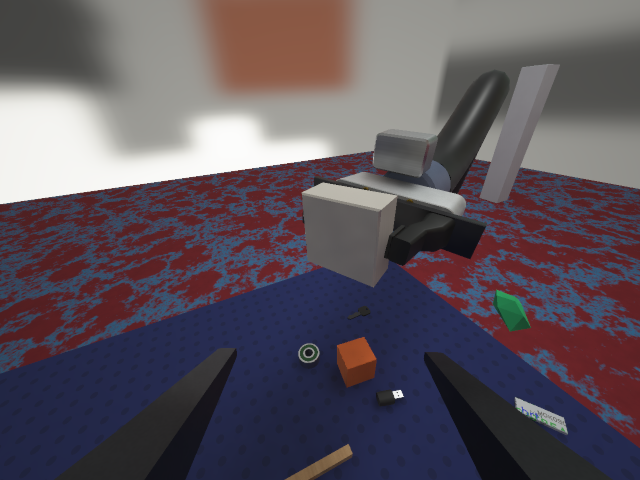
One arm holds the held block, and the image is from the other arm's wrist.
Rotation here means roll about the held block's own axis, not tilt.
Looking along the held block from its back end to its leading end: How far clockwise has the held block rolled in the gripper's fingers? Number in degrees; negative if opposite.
5

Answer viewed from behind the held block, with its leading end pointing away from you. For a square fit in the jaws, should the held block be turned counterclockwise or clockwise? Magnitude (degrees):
5° counterclockwise
